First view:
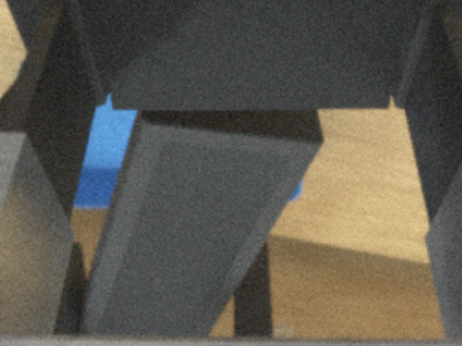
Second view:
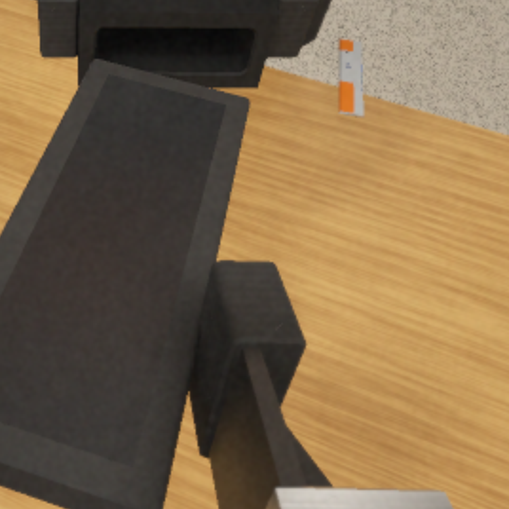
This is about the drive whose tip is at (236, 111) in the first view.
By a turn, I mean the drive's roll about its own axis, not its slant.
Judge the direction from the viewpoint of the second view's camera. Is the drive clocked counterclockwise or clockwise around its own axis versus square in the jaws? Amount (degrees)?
clockwise, 4.2 degrees
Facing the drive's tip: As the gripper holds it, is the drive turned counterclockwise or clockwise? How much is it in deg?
counterclockwise, 4.2 degrees
